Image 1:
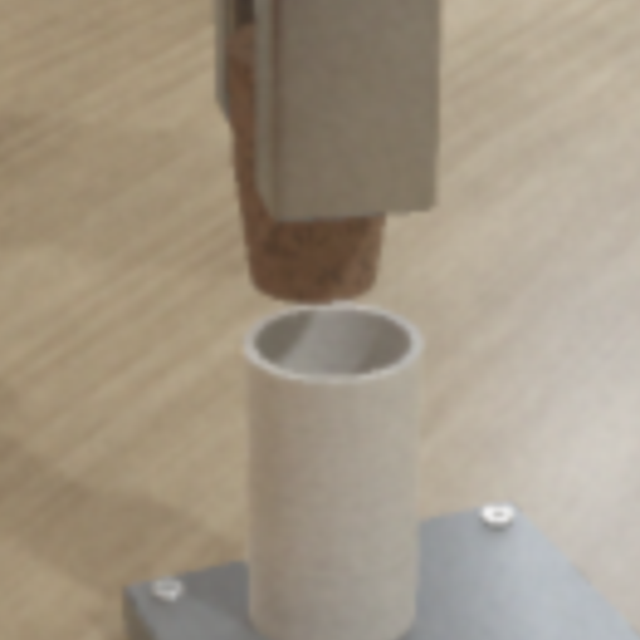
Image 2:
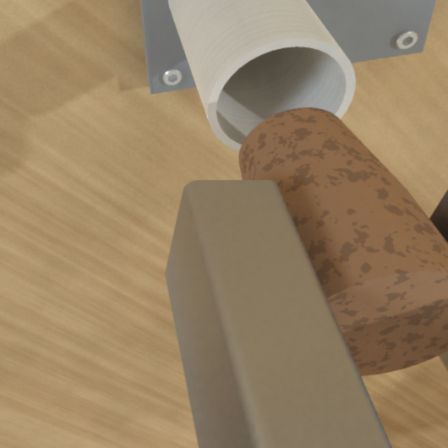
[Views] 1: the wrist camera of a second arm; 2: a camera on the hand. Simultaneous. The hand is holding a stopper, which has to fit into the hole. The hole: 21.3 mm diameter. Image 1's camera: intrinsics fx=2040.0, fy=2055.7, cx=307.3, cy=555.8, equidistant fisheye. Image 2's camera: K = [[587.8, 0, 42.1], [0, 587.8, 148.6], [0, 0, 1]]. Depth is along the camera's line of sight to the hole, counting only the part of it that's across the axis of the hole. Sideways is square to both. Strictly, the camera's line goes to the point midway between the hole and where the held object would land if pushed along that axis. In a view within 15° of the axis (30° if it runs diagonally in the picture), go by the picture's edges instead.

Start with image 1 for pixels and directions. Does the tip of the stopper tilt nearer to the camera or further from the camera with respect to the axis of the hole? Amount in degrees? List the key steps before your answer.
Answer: Tip at [313, 277]
10 mm back along its center line: [313, 207]
If it were straight, that would be at [313, 207]
The difference has a component of 0.6 px nearer to the camera
At about 2.93 px/mm, that's 0.6 / 2.93 = 0.2 mm
Its back end leans asin(0.2 / 10) = 1° that way, so its tip points further from the camera
Answer: 1 degree further
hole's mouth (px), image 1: [332, 341]
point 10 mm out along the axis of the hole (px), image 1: [332, 273]
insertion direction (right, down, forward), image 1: [0.01, 0.85, 0.53]
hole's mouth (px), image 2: [280, 101]
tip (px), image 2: [291, 149]
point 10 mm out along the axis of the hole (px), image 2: [299, 138]
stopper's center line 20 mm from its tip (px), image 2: [341, 245]
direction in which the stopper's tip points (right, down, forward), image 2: [-0.02, -0.65, 0.76]
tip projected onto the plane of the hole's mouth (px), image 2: [274, 113]
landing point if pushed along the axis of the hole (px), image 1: [313, 341]
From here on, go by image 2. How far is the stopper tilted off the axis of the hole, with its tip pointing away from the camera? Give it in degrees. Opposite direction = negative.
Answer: -1
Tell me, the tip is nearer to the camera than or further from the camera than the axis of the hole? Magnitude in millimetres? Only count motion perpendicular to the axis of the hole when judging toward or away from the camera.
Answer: 1.9 mm further
